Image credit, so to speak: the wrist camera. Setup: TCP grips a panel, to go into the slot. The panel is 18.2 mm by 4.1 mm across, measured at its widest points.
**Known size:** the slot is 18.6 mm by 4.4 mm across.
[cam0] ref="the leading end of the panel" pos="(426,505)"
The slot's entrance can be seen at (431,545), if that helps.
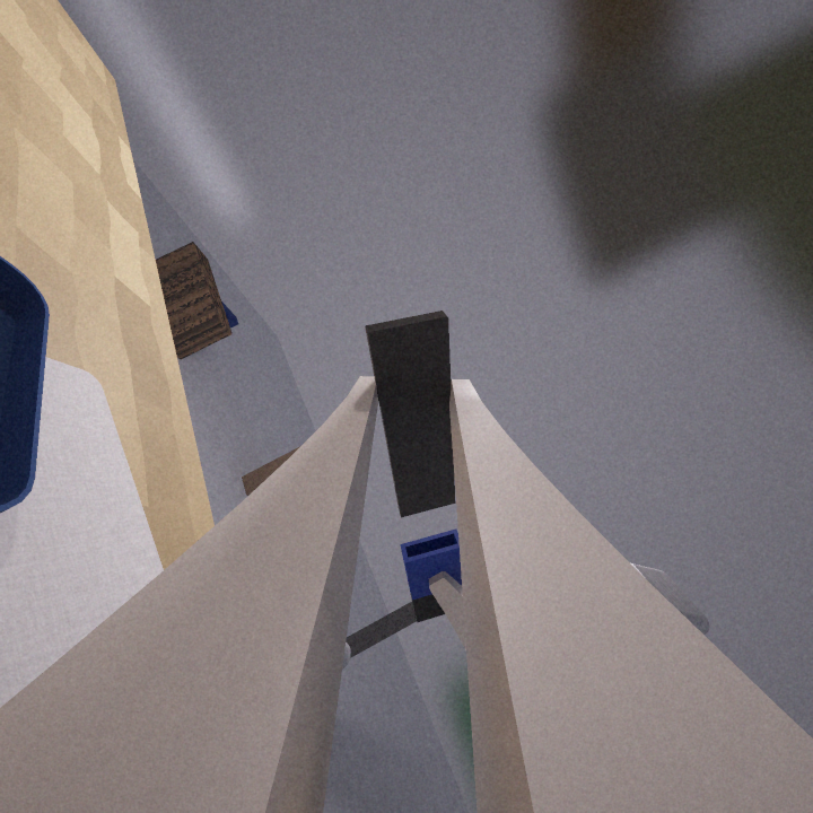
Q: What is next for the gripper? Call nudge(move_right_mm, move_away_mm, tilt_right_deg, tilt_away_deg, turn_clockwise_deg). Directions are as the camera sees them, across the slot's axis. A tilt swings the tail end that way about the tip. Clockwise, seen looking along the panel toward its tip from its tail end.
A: nudge(0.0, 0.1, 0, 0, 0)
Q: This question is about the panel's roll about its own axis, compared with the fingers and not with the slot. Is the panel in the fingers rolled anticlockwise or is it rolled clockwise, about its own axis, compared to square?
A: anticlockwise
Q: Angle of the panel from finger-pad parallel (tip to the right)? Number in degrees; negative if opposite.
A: 7
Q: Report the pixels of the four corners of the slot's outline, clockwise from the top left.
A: (405,547), (453,533), (457,543), (408,557)
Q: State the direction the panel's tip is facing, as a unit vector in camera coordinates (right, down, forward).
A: [0.10, 0.79, 0.60]
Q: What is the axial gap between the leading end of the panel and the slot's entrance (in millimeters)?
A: 23 mm
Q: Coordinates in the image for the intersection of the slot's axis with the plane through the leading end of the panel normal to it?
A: (426,505)
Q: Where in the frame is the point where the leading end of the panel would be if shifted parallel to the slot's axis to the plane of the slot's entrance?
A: (431,545)
